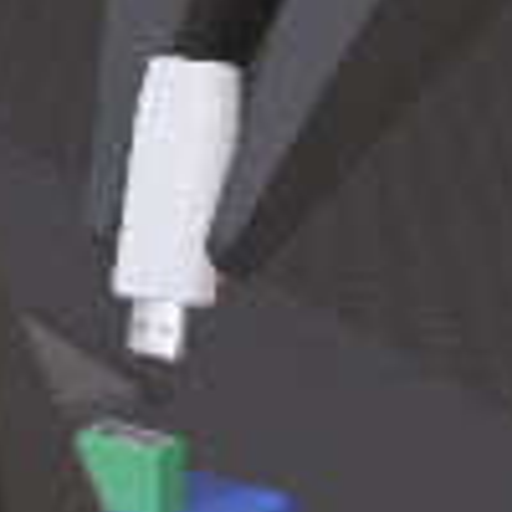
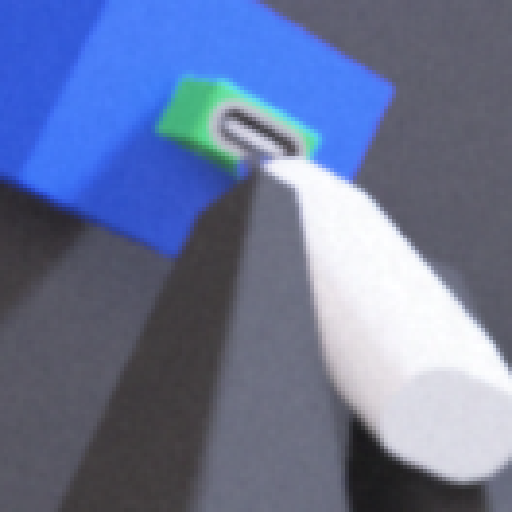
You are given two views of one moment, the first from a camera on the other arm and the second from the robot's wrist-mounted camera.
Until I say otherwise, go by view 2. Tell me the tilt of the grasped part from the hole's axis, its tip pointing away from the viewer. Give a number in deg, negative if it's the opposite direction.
2
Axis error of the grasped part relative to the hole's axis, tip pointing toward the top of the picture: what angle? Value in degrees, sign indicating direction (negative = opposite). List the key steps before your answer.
Tip at (276, 179)
30 mm back along its center line: (414, 366)
If it were straight, that would be at (471, 230)
The difference has a component of 146.8 px toward the bottom of the picture
At about 14.84 px/mm, that's 146.8 / 14.84 = 9.9 mm
Its rear end leans asin(9.9 / 30) = 19° that way, so its tip points toward the top of the picture
So: 19
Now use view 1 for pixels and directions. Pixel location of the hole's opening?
(130, 435)
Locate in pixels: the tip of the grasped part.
(155, 354)
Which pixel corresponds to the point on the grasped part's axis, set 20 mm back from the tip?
(176, 196)
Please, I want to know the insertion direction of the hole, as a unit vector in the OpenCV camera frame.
[0.03, 0.96, 0.29]
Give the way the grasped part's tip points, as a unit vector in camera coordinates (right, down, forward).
[-0.13, 0.99, 0.00]
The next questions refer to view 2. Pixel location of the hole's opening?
(258, 139)
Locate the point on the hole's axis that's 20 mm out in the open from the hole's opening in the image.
(364, 160)
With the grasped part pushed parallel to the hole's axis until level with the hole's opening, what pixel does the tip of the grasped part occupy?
(229, 167)
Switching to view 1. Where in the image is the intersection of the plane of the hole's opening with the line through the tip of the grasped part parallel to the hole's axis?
(154, 428)
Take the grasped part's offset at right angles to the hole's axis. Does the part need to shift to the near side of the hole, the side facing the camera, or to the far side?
near
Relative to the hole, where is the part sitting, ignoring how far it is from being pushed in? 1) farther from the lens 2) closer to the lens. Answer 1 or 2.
1
